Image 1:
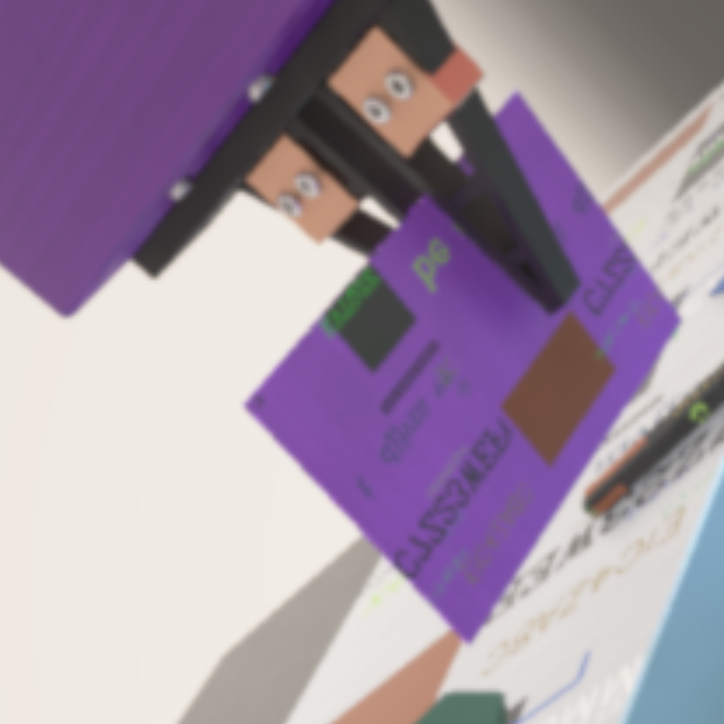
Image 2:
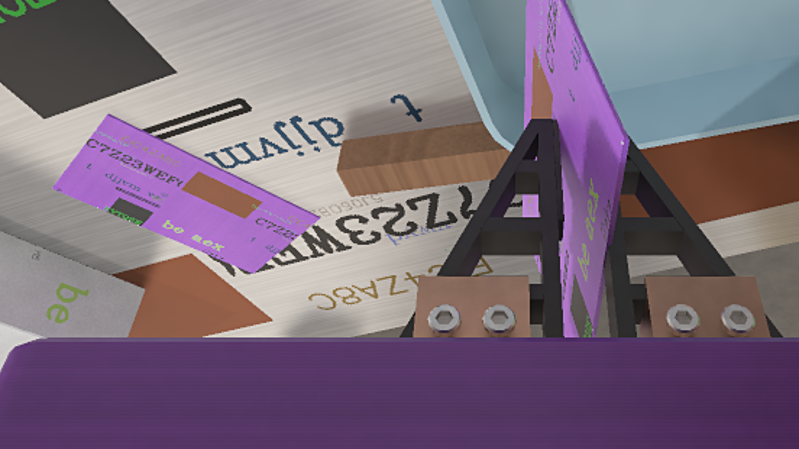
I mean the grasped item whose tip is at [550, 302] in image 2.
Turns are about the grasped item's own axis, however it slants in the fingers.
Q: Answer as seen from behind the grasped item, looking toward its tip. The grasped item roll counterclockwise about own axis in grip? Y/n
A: yes
